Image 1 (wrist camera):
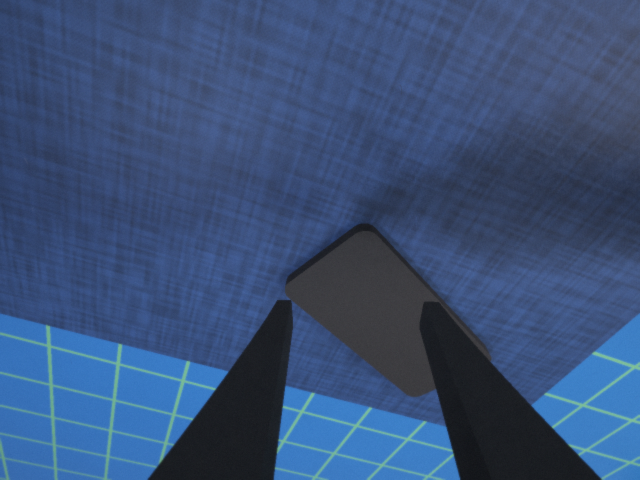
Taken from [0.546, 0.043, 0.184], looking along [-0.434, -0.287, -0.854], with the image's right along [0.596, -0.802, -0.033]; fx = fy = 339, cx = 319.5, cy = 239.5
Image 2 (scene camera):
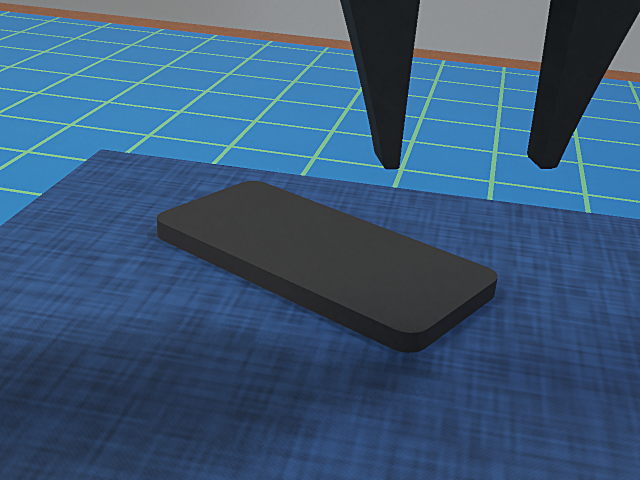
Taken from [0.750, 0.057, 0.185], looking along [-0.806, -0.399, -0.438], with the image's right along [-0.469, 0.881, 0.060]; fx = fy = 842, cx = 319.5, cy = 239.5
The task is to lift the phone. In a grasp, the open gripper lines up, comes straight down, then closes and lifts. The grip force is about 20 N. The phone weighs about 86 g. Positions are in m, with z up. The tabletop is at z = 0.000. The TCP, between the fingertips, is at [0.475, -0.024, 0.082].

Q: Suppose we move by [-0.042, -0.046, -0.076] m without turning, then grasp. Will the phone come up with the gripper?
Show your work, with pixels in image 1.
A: Open fingertips: [324, 301] and [400, 302]
Their height above the table: 0.006 m
Way in: a finger hits the phone at [324, 311].
Answer: No.

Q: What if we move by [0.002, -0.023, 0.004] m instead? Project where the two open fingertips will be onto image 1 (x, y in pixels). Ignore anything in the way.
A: [340, 341] and [467, 343]

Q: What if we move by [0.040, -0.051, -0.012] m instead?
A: [445, 293] and [569, 295]
